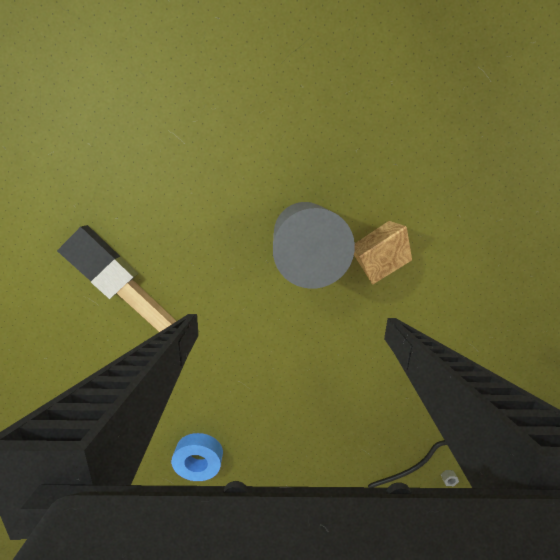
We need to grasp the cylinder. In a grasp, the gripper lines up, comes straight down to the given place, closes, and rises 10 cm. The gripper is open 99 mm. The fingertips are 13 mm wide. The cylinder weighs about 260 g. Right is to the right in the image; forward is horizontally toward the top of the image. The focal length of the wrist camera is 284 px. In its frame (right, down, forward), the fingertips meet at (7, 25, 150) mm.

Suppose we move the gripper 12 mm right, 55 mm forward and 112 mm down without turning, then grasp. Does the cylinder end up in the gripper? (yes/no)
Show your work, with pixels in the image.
Open fingertips: (242, 203) and (359, 207)
Their height above the table: 62 mm
Way in: clear.
The fingers overlap it by 23 mm from their tips.
They meet a corner or a slope.
That's too steep for friction to hold.
Answer: no

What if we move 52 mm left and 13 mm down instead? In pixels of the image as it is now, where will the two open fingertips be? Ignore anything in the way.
(112, 314) and (287, 318)

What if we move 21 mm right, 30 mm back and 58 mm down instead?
(250, 325) and (381, 327)

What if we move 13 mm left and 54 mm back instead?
(184, 407) and (353, 410)

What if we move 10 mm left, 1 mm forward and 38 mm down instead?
(197, 295) and (349, 299)
